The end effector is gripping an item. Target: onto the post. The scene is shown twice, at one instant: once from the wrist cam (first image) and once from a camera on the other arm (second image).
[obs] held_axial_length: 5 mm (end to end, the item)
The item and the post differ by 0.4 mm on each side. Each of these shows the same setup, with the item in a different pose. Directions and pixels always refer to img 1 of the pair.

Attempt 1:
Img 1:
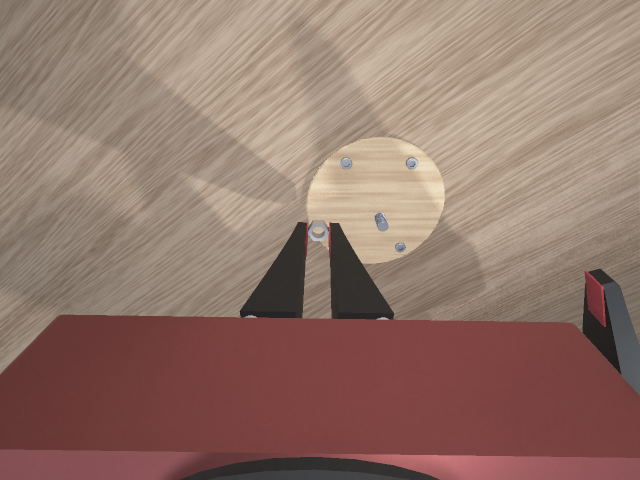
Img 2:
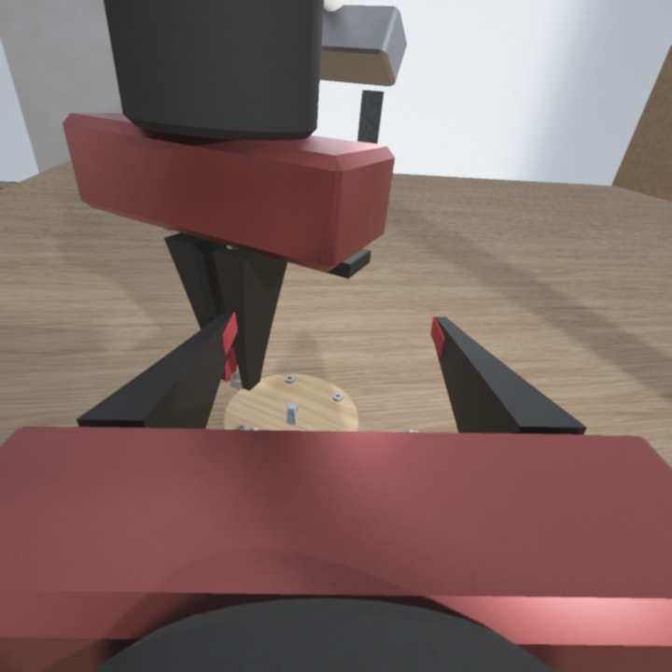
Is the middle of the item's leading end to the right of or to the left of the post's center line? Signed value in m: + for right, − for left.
-0.033
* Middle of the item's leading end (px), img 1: (318, 227)
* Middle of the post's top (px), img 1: (383, 226)
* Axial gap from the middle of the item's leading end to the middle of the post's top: 0.001 m

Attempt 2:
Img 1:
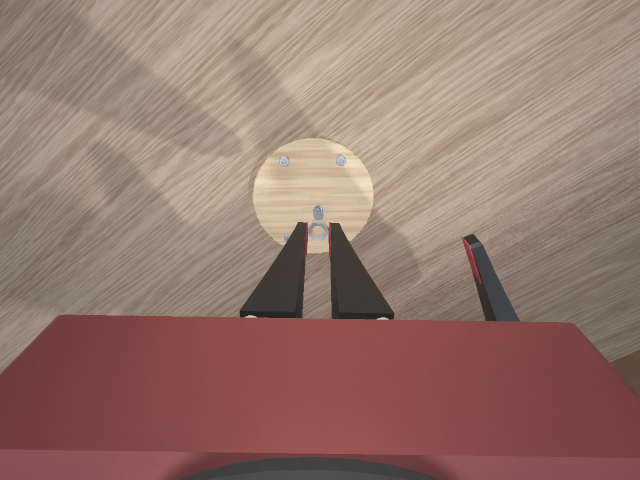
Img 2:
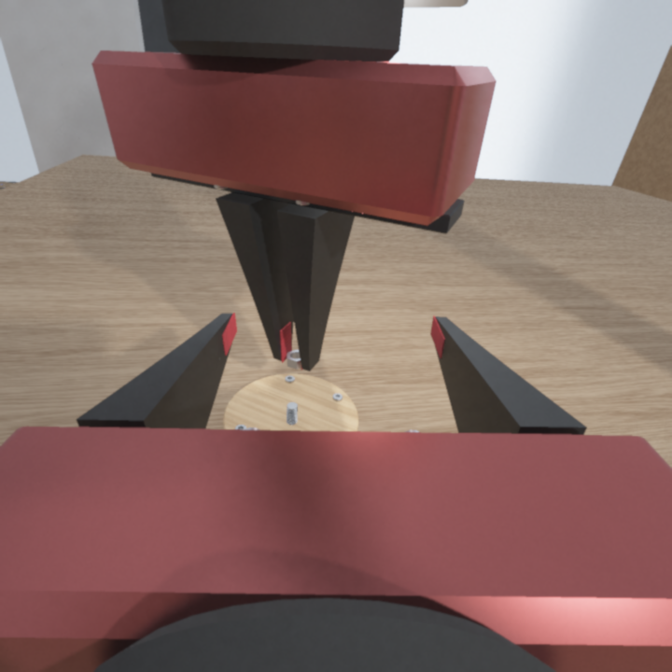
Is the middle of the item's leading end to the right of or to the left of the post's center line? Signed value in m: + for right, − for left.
0.000
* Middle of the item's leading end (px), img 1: (318, 228)
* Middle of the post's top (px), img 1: (318, 216)
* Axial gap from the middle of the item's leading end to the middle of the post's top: 0.025 m

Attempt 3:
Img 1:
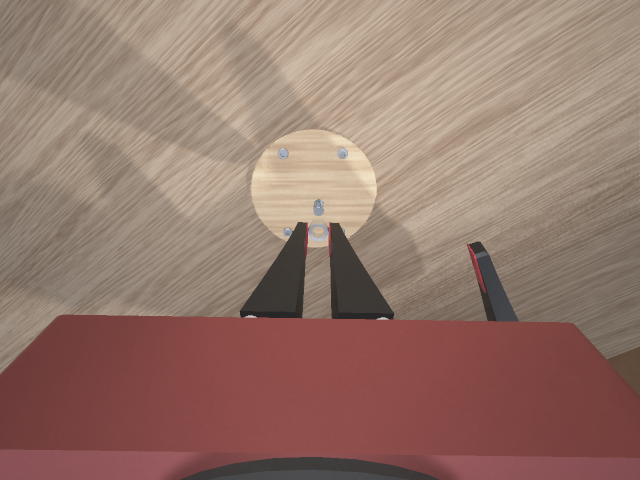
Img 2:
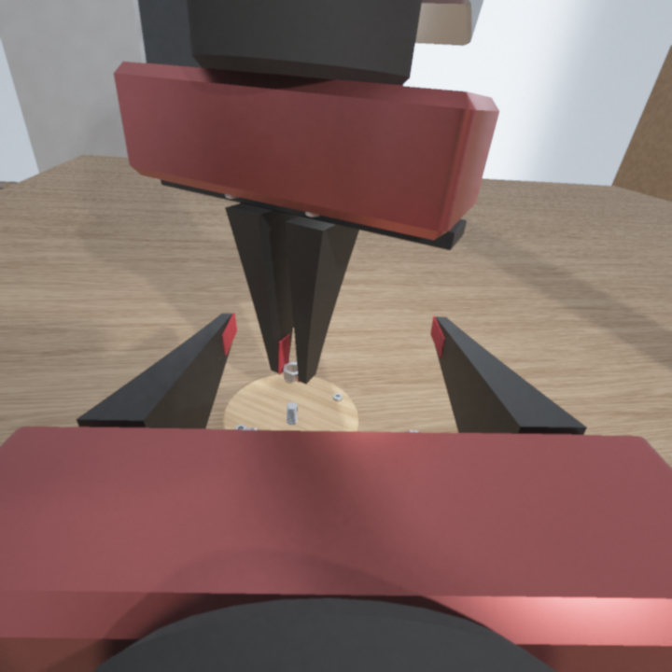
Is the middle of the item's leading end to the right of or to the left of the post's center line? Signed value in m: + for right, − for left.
0.000
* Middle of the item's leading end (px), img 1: (318, 227)
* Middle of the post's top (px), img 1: (318, 211)
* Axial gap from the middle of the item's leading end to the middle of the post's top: 0.020 m

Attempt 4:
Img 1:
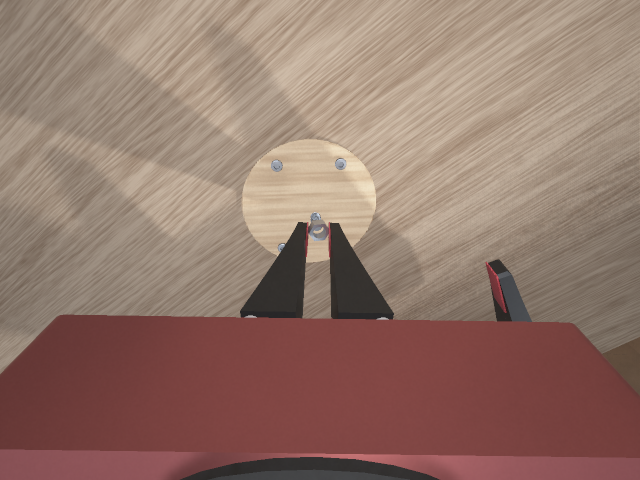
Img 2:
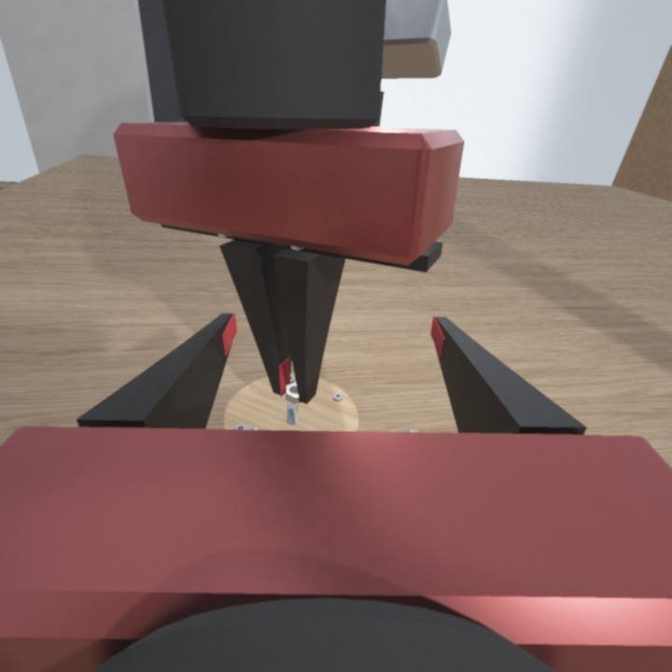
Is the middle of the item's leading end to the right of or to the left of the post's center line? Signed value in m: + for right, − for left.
0.000
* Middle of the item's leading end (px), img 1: (317, 227)
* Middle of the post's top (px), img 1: (316, 226)
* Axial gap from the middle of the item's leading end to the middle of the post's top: 0.005 m

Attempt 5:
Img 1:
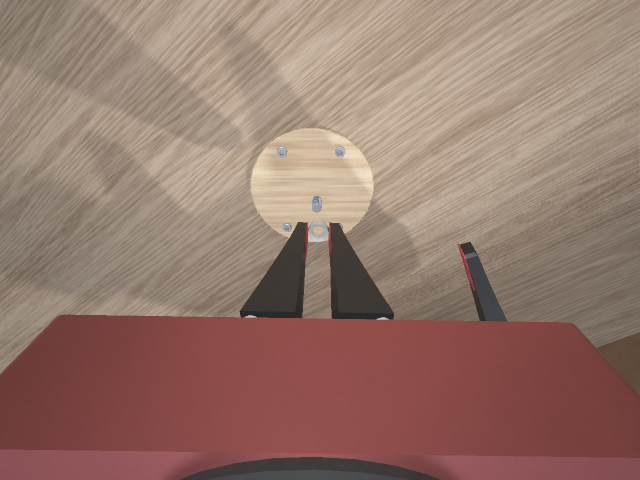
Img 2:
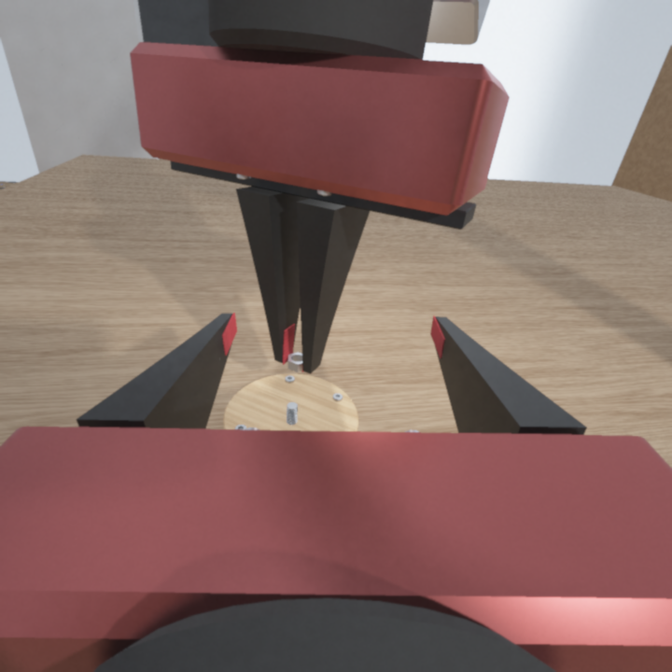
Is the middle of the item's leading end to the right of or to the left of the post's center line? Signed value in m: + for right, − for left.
0.001
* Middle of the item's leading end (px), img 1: (318, 227)
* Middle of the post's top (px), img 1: (316, 208)
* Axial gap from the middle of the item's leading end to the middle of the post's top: 0.025 m

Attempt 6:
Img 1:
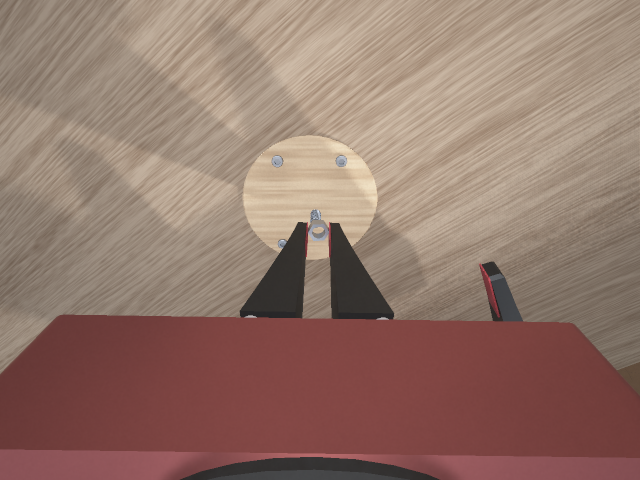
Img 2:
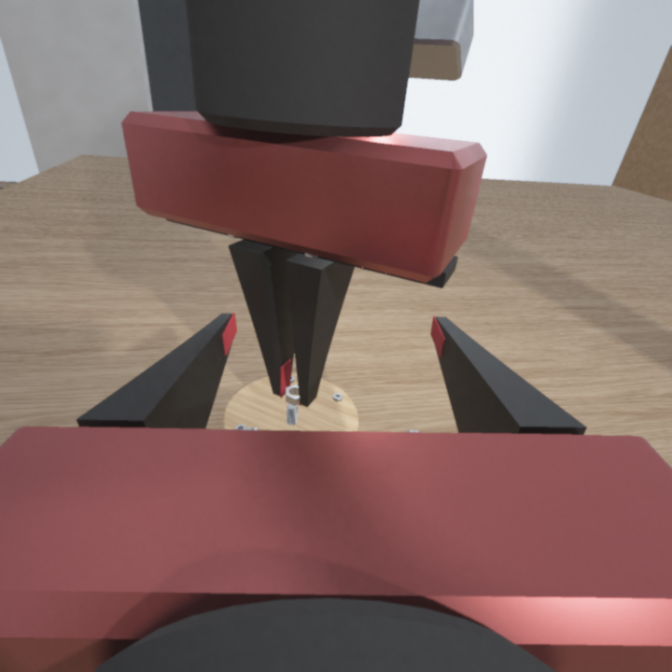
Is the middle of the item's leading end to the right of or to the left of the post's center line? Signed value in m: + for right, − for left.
0.001
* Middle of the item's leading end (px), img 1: (318, 227)
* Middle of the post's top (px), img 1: (315, 223)
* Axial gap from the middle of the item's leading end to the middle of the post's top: 0.005 m
